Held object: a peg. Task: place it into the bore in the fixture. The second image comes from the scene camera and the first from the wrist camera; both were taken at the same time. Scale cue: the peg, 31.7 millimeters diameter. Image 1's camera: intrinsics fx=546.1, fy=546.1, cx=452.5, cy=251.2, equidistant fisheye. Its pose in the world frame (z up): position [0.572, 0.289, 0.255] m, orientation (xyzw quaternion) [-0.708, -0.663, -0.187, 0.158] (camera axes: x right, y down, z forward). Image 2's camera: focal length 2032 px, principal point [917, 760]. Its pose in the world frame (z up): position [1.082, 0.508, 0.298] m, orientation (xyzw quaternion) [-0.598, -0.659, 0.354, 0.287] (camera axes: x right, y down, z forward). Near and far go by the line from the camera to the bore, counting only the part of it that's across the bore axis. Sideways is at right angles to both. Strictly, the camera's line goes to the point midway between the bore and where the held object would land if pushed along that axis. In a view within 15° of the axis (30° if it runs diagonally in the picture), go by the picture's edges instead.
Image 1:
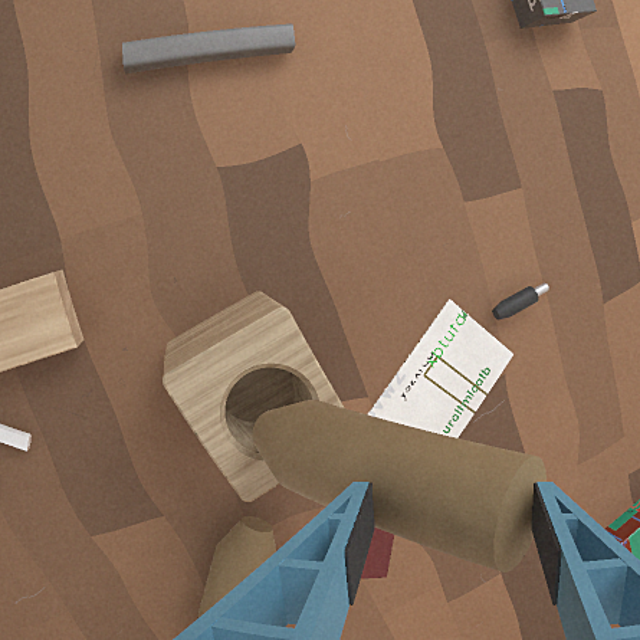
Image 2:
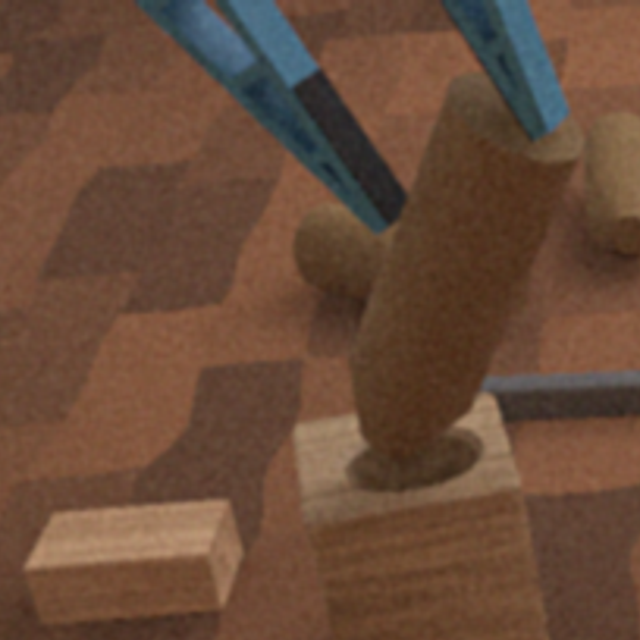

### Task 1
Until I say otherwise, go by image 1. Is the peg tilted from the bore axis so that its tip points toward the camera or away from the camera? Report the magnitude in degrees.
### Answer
toward, 15°
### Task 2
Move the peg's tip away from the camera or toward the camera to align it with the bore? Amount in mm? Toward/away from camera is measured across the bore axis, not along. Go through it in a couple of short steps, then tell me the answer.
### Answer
Image 1: tip at [269, 431], bore at [270, 413]
Image 2: tip at [389, 436], bore at [410, 457]
Let g be the gap along the axis, d the offset away from image 1's camera, and s the offset to the right in image 1
s ≈ -3.7 mm
In image 1 it looks 5.2 mm out along the axis: 0.34 g + 0.94 d + 0.02 s = 5.2
In image 2 it looks 5.9 mm out along the axis: 0.9 g - 0.43 d - 0.03 s = 5.9
Solving: g = 7.8 mm, d = 2.8 mm
Final answer: toward, 2.8 mm
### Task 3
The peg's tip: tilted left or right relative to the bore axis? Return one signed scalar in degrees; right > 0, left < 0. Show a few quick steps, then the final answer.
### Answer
Tip at [269, 431]
50 mm back along its center line: [380, 472]
If it were straight, that would be at [301, 491]
The difference has a component of 79.5 px right
At about 3.48 px/mm, that's 79.5 / 3.48 = 22.8 mm
Its tail end leans asin(22.8 / 50) = 27° that way, so its tip points left
Final answer: -27
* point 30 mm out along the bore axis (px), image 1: [287, 441]
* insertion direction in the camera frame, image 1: [-0.47, -0.02, 0.88]
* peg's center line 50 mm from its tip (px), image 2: [452, 278]
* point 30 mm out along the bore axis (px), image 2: [387, 347]
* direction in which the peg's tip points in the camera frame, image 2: [-0.46, 0.65, 0.61]
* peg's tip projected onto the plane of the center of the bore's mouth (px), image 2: [395, 464]
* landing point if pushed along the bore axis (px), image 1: [265, 424]
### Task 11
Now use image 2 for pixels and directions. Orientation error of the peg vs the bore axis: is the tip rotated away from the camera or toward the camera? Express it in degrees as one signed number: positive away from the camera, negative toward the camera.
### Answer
17
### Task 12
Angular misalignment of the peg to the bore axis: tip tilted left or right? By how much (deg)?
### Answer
left, 26°
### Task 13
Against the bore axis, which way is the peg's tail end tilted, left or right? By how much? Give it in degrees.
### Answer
right, 26°
